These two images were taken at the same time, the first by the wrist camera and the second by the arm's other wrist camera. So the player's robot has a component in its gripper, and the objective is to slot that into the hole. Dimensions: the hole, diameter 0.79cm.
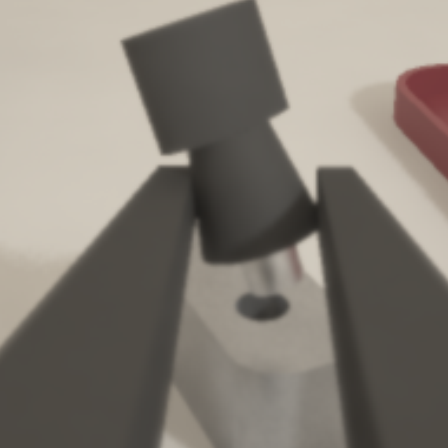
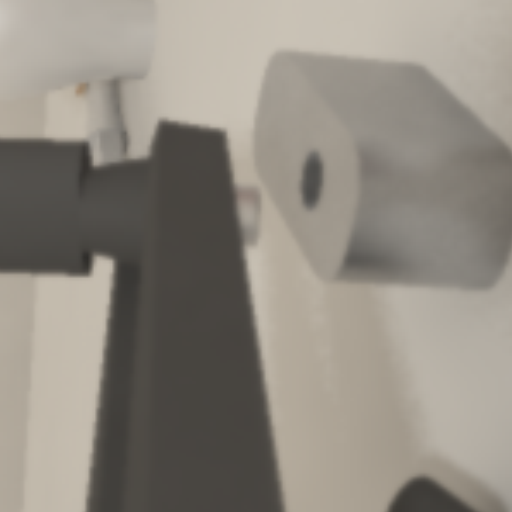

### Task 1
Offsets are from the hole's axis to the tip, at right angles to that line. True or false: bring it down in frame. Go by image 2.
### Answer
False
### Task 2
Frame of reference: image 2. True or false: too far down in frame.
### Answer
True
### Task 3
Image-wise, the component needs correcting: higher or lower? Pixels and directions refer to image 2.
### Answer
Higher
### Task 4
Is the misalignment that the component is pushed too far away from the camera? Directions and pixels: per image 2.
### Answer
No
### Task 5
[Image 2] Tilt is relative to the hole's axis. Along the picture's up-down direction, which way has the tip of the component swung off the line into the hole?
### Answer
Upward
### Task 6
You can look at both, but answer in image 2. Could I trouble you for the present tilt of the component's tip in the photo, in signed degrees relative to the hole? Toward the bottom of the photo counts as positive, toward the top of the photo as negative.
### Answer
-2°
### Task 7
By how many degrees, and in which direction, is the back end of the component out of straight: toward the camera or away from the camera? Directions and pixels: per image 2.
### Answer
22°, away from the camera
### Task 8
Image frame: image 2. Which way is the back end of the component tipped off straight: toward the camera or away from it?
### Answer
The back end is tipped away from the camera.
